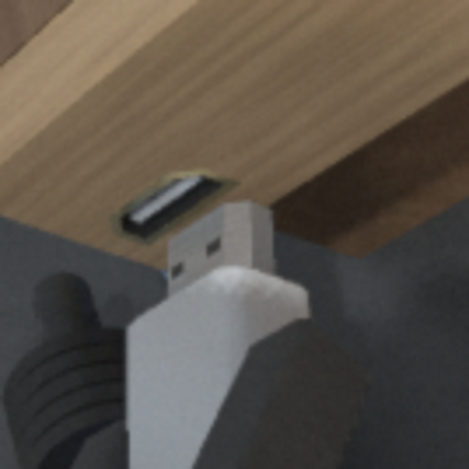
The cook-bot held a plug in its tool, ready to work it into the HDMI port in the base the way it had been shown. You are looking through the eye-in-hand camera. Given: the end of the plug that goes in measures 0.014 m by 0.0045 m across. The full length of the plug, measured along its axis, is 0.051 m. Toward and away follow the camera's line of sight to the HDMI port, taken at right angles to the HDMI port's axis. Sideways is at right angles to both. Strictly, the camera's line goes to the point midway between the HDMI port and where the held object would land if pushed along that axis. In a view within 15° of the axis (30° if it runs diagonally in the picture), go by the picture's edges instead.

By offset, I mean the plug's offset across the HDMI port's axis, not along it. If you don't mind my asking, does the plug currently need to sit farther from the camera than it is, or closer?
closer
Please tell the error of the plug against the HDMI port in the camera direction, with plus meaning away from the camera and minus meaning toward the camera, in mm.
+1.4 mm
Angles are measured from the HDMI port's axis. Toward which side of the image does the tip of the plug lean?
Right
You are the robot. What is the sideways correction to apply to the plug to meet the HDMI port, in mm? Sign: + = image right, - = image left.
-4.8 mm
